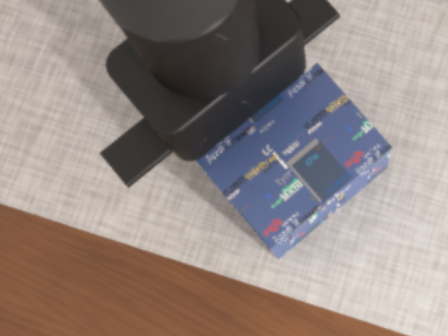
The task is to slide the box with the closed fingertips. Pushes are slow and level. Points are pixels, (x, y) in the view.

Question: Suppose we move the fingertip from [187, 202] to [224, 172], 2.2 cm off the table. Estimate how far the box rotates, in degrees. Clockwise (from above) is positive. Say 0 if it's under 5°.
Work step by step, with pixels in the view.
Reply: In the view, it goes mostly right.
The center of mass is at [297, 164].
The push's line passes above the center of mass.
Pushing right, above the center of mass, turns it clockwise.
Answer: 11
